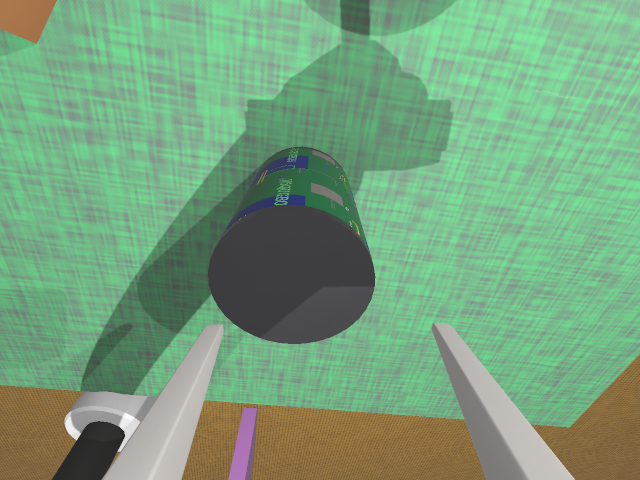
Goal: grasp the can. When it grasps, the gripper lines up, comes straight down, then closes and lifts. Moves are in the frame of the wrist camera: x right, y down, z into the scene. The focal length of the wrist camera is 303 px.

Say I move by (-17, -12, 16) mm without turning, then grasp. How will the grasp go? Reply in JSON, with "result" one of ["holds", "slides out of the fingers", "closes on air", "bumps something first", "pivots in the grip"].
{"result": "closes on air"}

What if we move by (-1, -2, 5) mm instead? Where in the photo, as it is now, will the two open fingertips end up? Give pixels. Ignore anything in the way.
(225, 319) and (425, 318)

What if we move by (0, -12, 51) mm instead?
(252, 280) and (398, 279)

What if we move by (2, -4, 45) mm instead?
(254, 296) and (405, 295)

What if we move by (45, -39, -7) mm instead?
(340, 224) and (560, 224)

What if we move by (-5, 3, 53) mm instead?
(244, 306) and (388, 305)

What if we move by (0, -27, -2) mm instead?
(221, 259) and (434, 258)

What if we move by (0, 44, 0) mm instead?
(223, 442) and (432, 439)

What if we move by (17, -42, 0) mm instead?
(267, 220) and (476, 219)
